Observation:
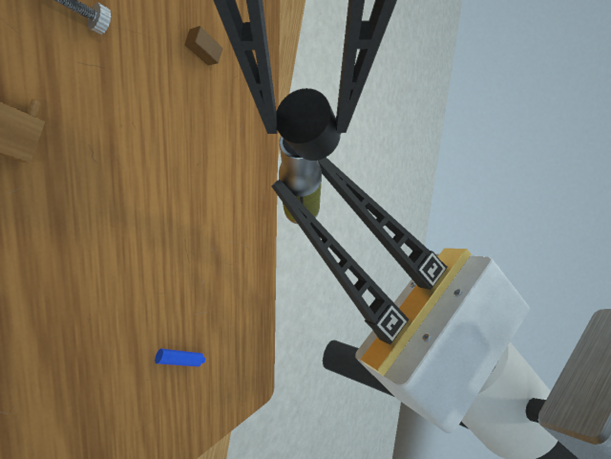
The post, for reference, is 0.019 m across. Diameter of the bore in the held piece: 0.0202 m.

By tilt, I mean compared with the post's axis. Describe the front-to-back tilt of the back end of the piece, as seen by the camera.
Leaning toward the camera
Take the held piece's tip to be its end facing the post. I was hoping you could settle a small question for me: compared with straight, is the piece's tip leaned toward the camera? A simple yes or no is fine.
No
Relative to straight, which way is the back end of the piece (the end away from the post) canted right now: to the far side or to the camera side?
Camera side
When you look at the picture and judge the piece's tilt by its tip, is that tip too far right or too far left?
The tip is too far right.
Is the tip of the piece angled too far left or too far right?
Too far right
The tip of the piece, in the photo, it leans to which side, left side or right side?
right
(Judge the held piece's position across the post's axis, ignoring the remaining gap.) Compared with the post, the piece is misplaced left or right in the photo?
Right
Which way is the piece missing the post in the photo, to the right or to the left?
It's missing it to the right.
